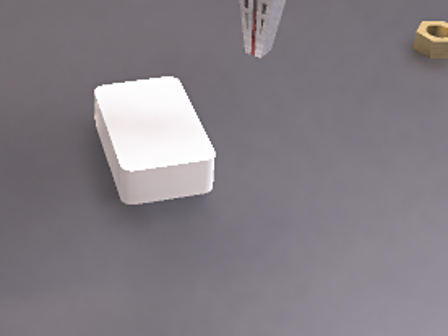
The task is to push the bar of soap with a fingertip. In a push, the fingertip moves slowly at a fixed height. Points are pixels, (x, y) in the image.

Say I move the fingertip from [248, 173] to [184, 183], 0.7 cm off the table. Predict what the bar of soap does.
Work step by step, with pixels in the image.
In the image, it goes mostly left.
The center of mass is at [151, 136]. Projected to the push's height, it's at [151, 142].
The push's line passes below the center of mass.
Pushing left, below the center of mass, turns it clockwise.
Answer: It slides, and turns clockwise by about 20° (seen from above).
